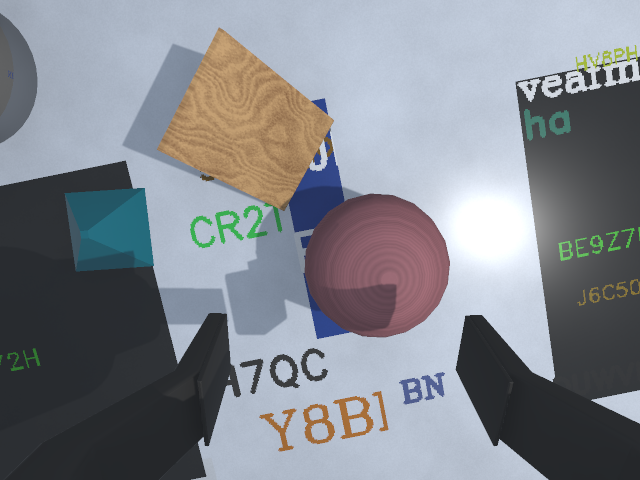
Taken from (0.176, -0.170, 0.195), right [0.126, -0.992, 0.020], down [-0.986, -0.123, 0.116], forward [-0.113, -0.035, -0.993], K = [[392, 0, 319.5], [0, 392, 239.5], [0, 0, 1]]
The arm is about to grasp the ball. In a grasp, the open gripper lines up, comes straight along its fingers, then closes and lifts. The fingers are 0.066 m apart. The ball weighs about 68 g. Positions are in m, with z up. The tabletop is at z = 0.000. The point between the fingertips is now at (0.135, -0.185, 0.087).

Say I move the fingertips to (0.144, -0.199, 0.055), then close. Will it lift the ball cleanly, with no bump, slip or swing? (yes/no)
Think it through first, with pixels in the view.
Open fingertips: (290, 289) and (469, 291)
Their height above the table: 0.055 m
Way in: clear.
The fingers overlap it by 0.005 m from their tips.
They meet a corner or a slope.
That's too steep for friction to hold.
Answer: no
